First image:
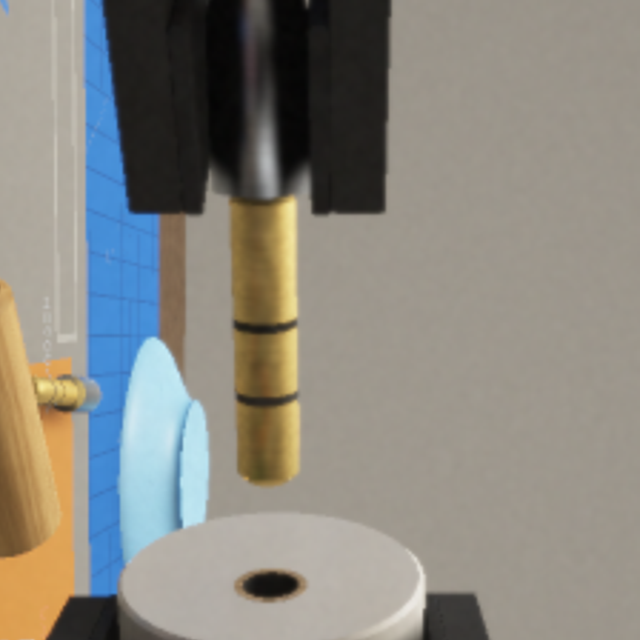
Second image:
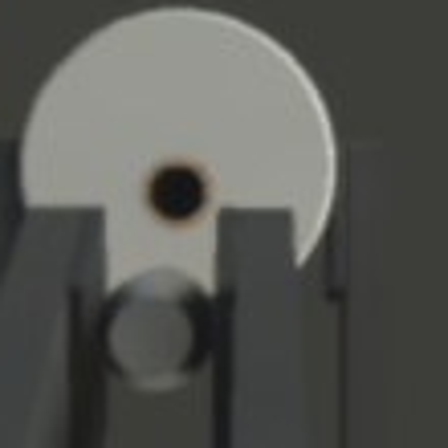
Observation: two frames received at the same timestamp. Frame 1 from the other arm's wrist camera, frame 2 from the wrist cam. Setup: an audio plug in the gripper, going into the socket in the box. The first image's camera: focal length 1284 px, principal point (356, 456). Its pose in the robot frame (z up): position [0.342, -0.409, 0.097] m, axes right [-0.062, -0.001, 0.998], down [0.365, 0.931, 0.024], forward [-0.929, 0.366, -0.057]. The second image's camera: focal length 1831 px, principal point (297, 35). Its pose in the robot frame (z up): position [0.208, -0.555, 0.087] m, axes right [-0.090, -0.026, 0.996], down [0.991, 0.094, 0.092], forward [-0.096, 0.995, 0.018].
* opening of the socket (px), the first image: (270, 585)
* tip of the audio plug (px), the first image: (268, 478)
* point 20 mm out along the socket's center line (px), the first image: (266, 426)
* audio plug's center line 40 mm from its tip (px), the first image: (259, 81)
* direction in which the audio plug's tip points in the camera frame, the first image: [0.00, 0.93, 0.36]
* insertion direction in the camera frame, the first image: [0.00, 0.93, 0.37]
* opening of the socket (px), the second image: (177, 192)
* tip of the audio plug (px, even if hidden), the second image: (175, 305)
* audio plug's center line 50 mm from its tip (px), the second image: (152, 335)
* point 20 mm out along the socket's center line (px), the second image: (170, 191)
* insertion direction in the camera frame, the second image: [-0.03, 0.09, 1.00]
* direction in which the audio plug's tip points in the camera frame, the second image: [-0.03, 0.10, 0.99]
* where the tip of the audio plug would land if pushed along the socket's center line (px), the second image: (181, 296)
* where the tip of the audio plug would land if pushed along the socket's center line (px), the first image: (272, 635)
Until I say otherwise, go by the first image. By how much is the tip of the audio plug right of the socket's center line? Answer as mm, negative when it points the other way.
0.0
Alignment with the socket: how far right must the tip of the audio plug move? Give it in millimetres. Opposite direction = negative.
0.0
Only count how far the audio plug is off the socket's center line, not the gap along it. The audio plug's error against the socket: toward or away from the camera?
Toward
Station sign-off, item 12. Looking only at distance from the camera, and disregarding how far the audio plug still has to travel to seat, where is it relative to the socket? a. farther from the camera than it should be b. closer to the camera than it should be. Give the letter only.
b
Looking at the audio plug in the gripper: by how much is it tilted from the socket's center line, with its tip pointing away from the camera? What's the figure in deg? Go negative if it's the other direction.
-0.3
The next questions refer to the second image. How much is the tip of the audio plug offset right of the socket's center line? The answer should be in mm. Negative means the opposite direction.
0.6
